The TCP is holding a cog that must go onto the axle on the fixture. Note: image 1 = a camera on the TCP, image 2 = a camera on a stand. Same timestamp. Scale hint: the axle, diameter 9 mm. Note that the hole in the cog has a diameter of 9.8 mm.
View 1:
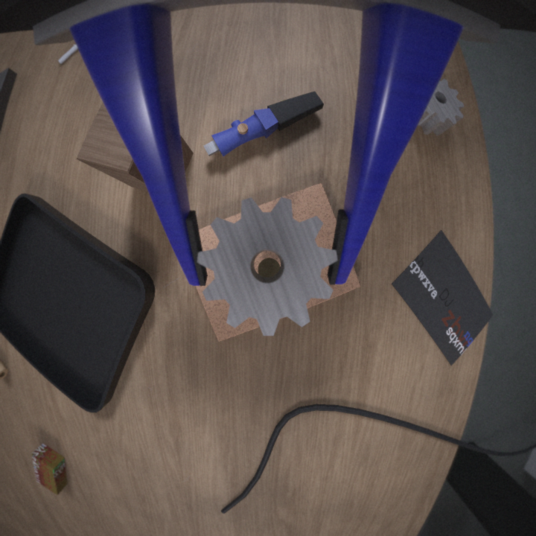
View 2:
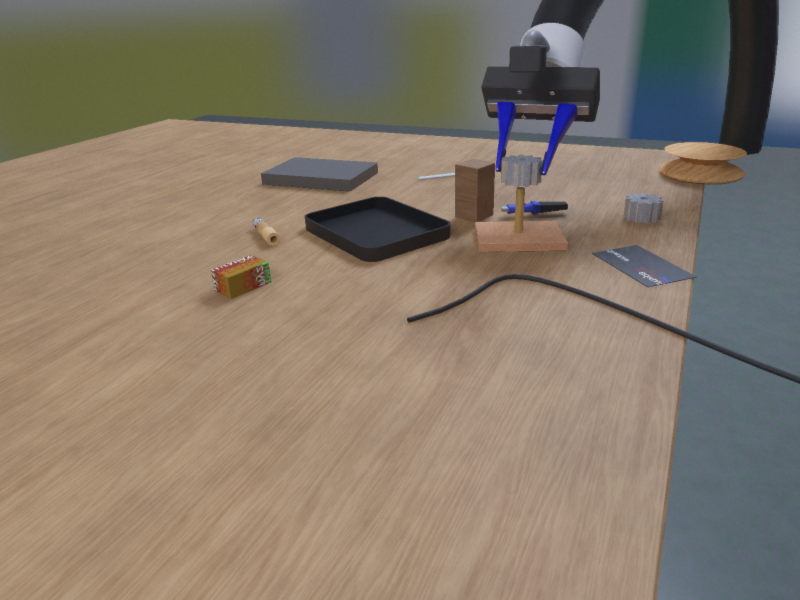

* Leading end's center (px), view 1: (267, 264)
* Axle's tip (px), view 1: (269, 269)
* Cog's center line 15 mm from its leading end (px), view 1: (267, 265)
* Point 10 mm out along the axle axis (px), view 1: (269, 270)
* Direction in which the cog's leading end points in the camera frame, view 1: [-0.02, -0.05, 1.00]
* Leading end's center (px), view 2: (520, 181)
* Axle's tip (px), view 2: (520, 188)
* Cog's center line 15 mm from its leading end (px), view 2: (521, 167)
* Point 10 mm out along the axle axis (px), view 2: (521, 178)
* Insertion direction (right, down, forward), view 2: [0.04, 0.89, 0.45]
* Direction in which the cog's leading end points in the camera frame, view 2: [0.04, 0.89, 0.45]
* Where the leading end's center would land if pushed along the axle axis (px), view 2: (520, 187)
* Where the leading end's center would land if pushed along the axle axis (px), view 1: (267, 263)

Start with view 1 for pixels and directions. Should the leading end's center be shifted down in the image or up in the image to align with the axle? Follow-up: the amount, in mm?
2 mm down

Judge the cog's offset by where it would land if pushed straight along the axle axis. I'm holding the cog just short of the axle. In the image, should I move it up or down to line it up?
down

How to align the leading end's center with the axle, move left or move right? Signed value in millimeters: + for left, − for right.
-1

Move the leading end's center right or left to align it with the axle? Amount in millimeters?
1 mm right
